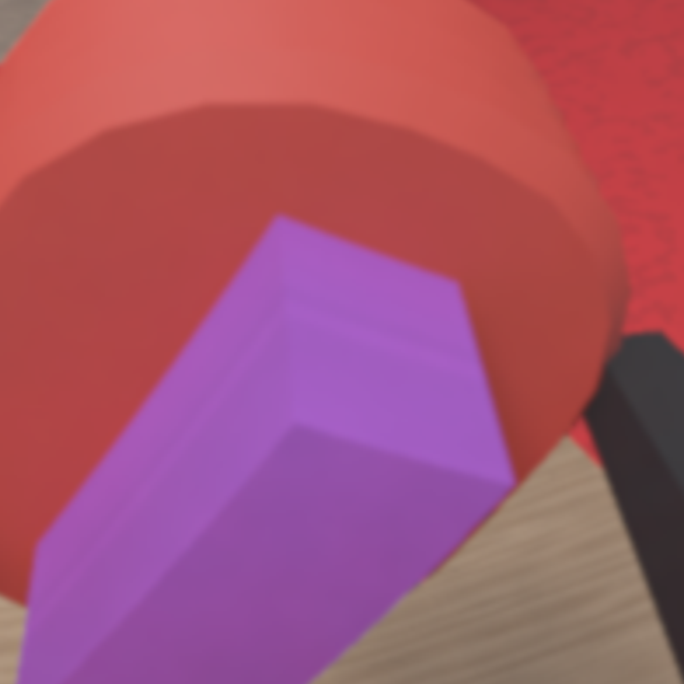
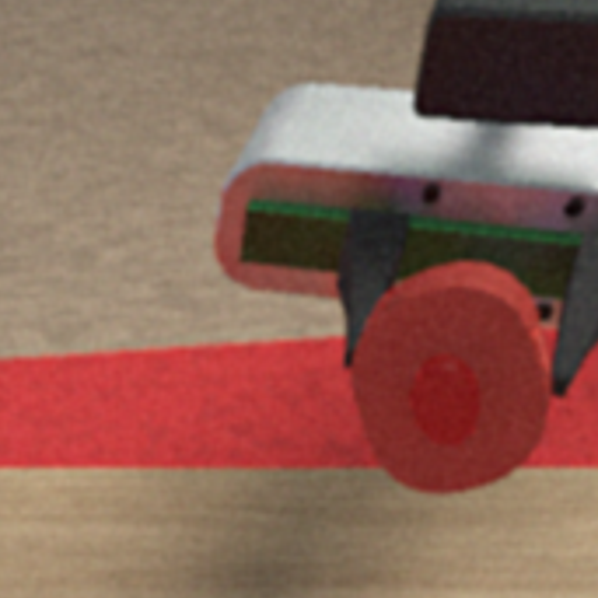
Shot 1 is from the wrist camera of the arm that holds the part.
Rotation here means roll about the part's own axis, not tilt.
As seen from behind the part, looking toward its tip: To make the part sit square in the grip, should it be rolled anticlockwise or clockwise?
Anticlockwise
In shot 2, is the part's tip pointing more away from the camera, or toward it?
Toward
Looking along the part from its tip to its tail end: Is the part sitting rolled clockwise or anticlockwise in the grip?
Anticlockwise
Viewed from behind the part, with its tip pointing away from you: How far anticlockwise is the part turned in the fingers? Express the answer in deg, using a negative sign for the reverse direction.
-28
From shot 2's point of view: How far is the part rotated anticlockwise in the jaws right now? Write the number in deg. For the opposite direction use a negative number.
+28
